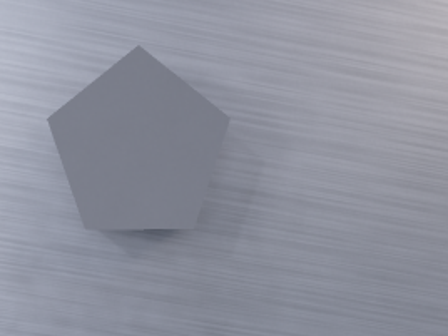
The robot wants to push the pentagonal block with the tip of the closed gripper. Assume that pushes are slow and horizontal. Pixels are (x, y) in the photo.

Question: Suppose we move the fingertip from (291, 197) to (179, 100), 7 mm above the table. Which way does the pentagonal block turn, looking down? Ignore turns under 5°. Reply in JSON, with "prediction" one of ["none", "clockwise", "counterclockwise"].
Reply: {"prediction": "counterclockwise"}
